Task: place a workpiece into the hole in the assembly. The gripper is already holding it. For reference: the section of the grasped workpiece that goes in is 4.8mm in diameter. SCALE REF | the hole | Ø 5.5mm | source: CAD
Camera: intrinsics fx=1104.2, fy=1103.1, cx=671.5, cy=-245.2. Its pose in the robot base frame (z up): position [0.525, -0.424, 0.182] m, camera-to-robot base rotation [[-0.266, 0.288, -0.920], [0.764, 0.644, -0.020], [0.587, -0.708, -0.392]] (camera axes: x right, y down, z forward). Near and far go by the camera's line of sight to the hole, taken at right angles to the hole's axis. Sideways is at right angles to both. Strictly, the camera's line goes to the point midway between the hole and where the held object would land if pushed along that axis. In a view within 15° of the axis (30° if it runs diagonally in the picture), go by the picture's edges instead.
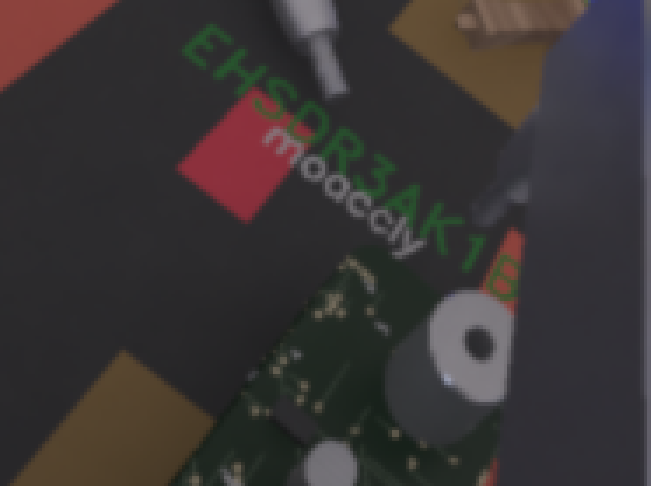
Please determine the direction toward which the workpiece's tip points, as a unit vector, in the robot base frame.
[-0.15, 0.00, -0.99]
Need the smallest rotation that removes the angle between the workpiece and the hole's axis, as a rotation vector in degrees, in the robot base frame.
[0, -8, 0]
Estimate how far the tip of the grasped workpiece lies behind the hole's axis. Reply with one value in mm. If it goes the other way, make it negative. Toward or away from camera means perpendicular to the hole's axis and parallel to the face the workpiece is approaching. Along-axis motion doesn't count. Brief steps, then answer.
Tip at [482, 213], hole at [480, 343]
Gap along the axis ≈ 9.8 mm
Pushed straight in, it lands at [452, 245]
Its miss has a component of 40.6 px away from the viewer
Scale that way ≈ 5.13 px/mm
Offset = 40.6 / 5.13 = 7.9 mm
Answer: 7.9
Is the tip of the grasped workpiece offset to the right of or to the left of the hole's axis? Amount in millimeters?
left, 14.0 mm
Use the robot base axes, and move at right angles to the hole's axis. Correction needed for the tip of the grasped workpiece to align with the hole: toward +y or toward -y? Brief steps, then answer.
Move to the right ≈ 14.0 mm, along [0.20, 0.98, 0.00]
Move away from the viewer ≈ -7.9 mm, along [-0.98, 0.20, 0.00]
y: 14.0 × 0.98 + -7.9 × 0.2 = 12.1 mm
Answer: +y
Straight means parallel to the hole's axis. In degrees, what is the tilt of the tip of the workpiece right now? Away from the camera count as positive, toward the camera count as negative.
+8°
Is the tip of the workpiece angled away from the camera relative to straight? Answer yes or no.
yes
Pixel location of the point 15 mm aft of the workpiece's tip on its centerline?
[526, 170]
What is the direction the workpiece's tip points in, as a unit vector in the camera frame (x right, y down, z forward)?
[-0.54, 0.66, 0.52]
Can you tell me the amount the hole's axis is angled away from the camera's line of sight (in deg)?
41°
